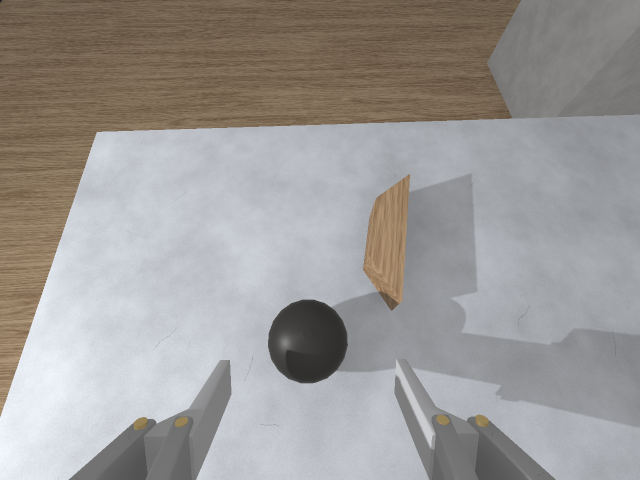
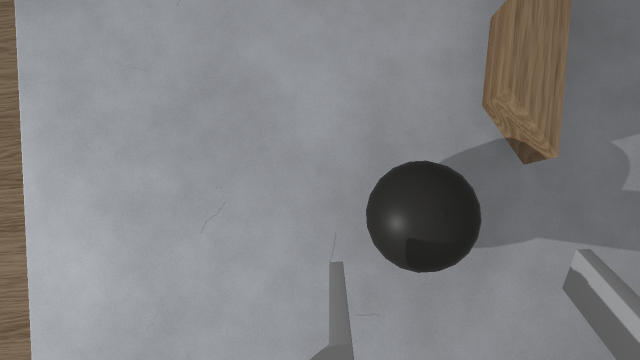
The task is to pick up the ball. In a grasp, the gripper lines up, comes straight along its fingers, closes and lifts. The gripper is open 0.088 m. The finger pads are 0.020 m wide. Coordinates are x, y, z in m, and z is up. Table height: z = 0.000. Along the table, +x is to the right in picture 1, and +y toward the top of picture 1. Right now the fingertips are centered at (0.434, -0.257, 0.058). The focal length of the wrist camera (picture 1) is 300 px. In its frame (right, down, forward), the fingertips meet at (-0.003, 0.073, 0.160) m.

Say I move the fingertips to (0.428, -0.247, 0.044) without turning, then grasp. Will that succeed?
No.

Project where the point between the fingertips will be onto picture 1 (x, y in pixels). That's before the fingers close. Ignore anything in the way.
(303, 358)

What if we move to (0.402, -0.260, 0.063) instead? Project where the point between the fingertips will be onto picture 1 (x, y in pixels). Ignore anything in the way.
(252, 383)

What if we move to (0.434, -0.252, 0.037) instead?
(313, 368)
